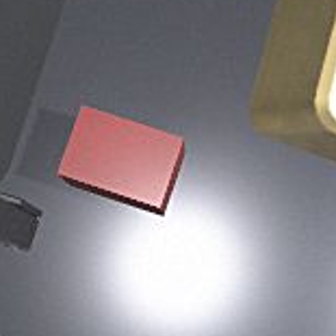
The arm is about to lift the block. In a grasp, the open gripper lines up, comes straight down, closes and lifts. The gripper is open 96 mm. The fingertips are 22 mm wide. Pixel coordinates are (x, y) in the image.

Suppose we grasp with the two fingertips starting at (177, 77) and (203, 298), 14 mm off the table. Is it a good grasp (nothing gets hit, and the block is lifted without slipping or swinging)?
No
